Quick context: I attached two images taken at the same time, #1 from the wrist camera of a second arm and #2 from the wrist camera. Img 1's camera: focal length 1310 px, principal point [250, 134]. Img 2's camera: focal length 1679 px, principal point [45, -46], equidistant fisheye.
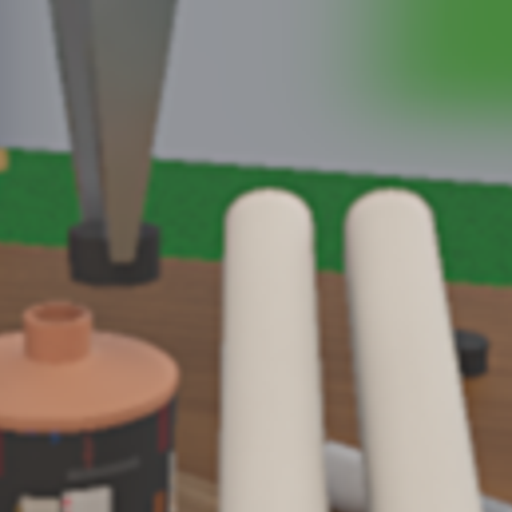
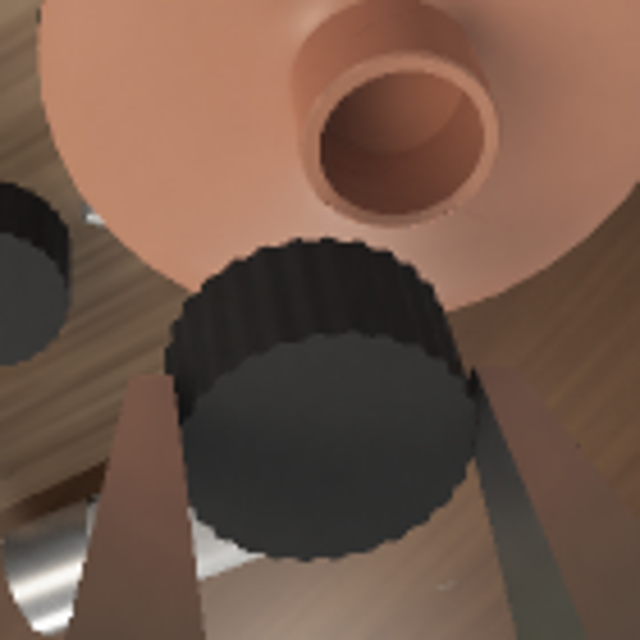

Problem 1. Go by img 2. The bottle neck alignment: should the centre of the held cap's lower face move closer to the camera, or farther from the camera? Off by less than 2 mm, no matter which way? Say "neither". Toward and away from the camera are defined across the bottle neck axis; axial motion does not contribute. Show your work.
Img 2: leading end at [307, 354], bottle neck at [402, 144]
Img 1: leading end at [114, 275], bottle neck at [57, 313]
Let g be the gap along the axis, d the offset away from img 2's camera, and s the offset to the right in img 2
s ≈ -11.4 mm
In img 2 it looks 14.5 mm out along the axis: 0.54 g + 0.84 d + 0.06 s = 14.5
In img 1 it looks 9.5 mm out along the axis: 0.95 g + 0.15 d + 0.28 s = 9.5
Solving: g = 11.7 mm, d = 10.6 mm
So: Closer
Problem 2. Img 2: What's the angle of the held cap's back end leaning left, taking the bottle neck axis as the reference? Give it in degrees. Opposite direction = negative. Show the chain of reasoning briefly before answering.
Leading end at [307, 354]
10 mm back along its center line: [323, 433]
If it were straight, that would be at [319, 433]
The difference has a component of 4.5 px right
At about 12.9 px/mm, that's 4.5 / 12.9 = 0.3 mm
Its back end leans asin(0.3 / 10) = 2° that way, so its leading end points left
So: -2
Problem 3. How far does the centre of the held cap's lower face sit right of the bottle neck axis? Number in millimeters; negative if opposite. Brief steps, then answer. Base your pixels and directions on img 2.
Leading end at [307, 354], bottle neck at [402, 144]
Gap along the axis ≈ 11.8 mm
Pushed straight on, it lands at [294, 272]
Its miss has a component of 132.0 px left
Scale that way ≈ 11.57 px/mm
Offset = 132.0 / 11.57 = 11.4 mm
So: -11.4
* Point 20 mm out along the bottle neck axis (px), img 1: [57, 239]
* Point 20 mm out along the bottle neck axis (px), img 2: [441, 282]
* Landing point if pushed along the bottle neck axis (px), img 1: [114, 319]
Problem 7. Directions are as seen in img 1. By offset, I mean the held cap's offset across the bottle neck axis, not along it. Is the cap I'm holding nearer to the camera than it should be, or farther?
It's nearer than it should be.
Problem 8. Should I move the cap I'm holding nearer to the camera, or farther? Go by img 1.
I should move it farther.
